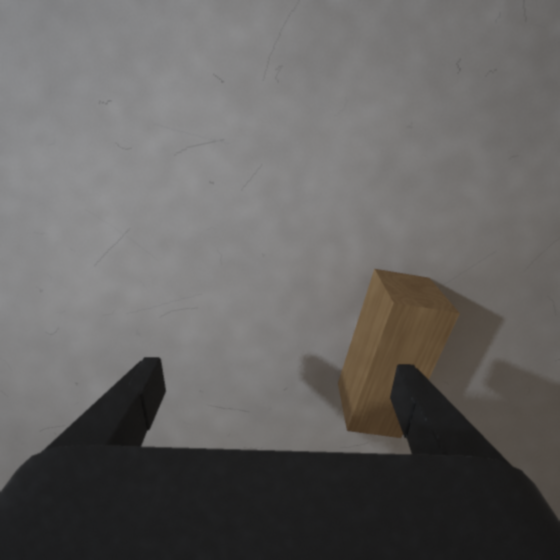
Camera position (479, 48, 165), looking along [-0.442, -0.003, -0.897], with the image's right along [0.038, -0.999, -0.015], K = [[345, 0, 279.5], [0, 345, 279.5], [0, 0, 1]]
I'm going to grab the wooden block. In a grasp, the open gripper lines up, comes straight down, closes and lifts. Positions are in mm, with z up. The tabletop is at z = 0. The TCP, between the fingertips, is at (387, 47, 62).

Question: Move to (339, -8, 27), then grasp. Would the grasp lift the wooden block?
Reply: Yes.

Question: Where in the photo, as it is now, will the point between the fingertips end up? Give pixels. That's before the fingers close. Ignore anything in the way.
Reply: (378, 405)

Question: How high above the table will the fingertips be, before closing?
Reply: 27 mm

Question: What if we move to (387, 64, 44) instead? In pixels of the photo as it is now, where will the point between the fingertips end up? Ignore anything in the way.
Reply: (240, 347)

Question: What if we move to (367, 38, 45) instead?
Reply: (298, 387)
